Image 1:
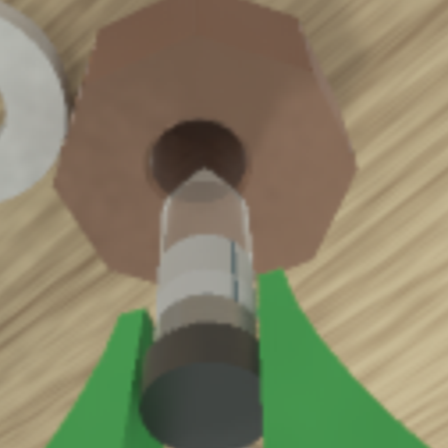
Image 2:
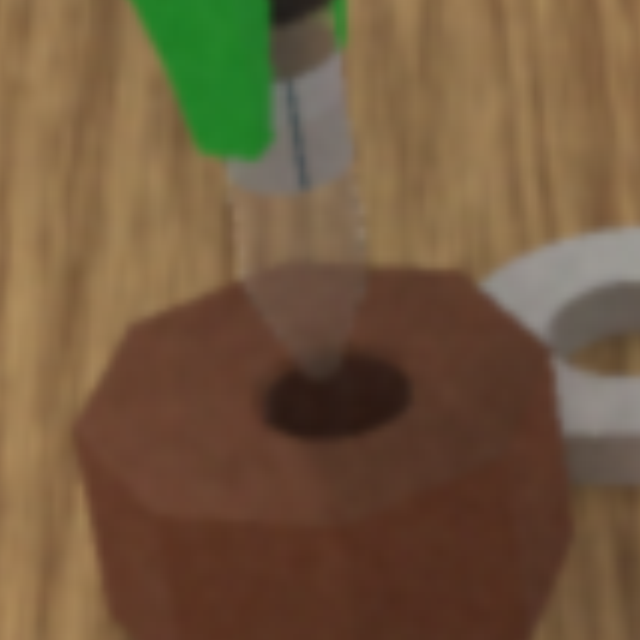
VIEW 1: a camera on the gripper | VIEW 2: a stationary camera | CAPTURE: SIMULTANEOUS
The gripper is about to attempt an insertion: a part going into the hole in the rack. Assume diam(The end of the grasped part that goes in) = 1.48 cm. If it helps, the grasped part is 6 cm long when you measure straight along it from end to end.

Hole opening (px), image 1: [198, 165]
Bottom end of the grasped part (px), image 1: [204, 178]
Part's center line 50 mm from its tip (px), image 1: [207, 359]
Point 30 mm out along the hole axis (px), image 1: [198, 259]
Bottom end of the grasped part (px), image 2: [321, 370]
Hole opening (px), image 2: [335, 390]
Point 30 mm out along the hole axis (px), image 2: [303, 178]
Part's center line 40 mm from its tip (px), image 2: [277, 83]
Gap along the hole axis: 3.2 mm
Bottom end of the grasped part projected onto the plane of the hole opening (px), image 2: [324, 392]
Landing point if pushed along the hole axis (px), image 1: [204, 169]
